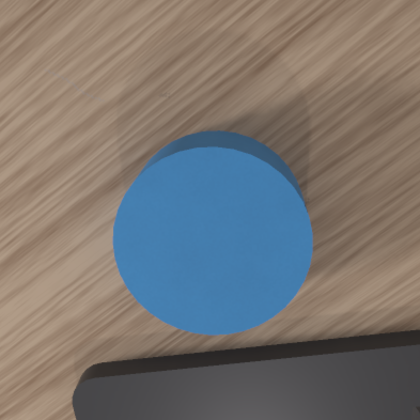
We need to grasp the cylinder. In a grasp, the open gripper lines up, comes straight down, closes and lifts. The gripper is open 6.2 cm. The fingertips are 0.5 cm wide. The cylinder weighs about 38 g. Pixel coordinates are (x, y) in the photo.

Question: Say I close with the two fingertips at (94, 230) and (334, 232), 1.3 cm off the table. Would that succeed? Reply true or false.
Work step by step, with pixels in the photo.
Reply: Way in: clear.
The fingers overlap it by 0.9 cm from their tips.
Width at the pads: 4.8 cm
Once gripped, the pads press on it head-on.
Weight: about 38 g
Center of mass: (215, 231), 0.2 cm horizontally from the middle of where it's gripped
The pads can hold that.
Answer: true
